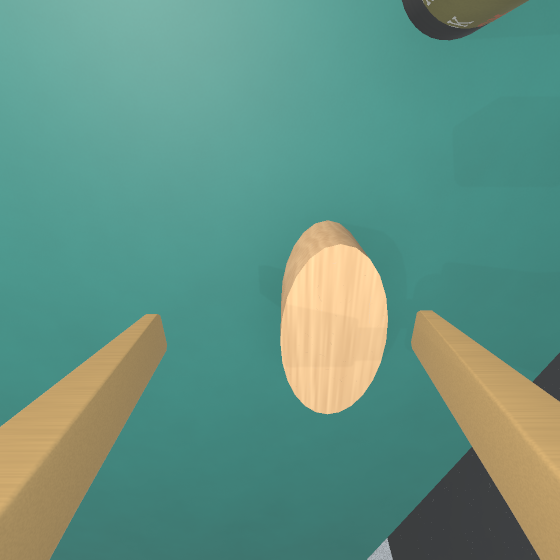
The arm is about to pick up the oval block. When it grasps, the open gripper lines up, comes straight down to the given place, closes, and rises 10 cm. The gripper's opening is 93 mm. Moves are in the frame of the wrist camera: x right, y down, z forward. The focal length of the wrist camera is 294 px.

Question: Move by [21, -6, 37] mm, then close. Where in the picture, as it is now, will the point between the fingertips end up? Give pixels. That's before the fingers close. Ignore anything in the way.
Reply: [327, 305]

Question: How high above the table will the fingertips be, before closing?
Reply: 34 mm

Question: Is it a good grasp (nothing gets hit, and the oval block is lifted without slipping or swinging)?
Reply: Yes

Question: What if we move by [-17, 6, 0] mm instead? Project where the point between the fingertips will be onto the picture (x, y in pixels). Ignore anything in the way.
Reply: [240, 344]

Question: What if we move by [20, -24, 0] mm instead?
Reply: [340, 264]

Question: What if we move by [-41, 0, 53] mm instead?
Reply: [211, 313]

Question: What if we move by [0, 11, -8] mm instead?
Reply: [288, 364]

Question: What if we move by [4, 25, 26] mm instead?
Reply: [295, 374]

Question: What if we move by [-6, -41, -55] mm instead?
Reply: [261, 159]

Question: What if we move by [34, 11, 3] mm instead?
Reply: [376, 356]
